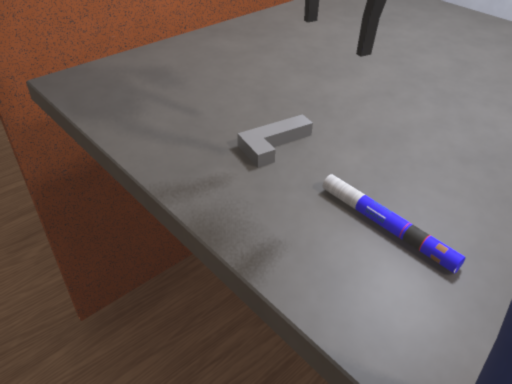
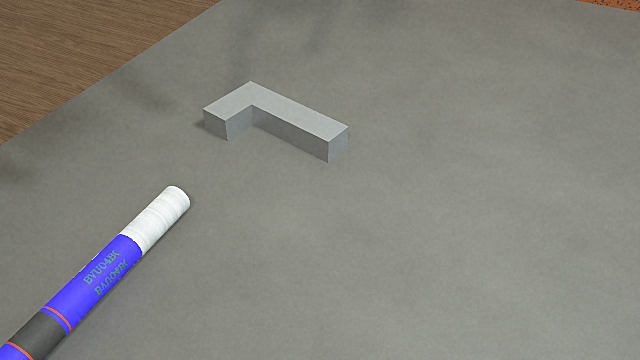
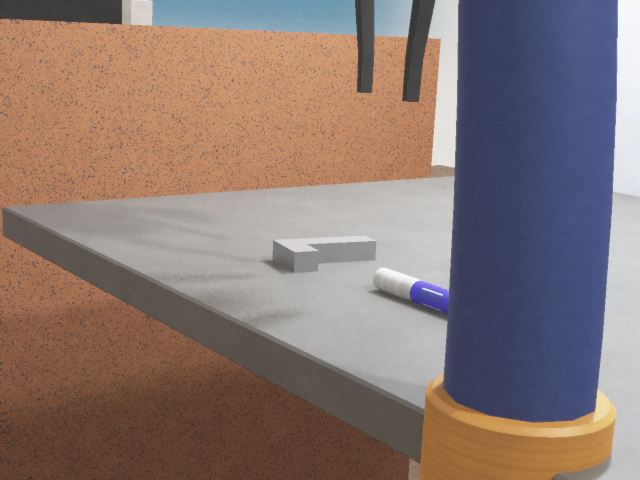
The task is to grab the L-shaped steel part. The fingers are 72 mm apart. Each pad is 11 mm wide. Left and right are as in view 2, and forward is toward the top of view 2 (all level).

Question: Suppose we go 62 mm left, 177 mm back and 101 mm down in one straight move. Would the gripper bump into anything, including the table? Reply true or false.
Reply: false
